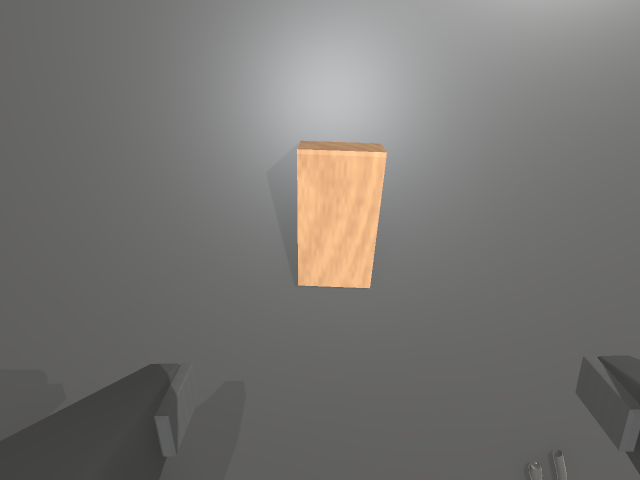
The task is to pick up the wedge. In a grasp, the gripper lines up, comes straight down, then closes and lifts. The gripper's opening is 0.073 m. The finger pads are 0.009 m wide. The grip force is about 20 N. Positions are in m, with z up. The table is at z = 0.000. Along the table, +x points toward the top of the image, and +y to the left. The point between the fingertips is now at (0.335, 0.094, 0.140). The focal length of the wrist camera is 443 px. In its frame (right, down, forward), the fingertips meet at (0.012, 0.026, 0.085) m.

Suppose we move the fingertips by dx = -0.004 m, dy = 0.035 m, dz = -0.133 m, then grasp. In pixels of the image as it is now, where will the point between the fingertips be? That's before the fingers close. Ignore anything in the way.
(279, 200)

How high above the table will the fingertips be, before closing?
0.006 m

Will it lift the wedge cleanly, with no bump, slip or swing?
No

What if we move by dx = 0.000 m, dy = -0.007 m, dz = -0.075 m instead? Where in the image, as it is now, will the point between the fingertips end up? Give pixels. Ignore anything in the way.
(380, 238)

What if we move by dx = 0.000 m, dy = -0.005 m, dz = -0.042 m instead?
(386, 279)
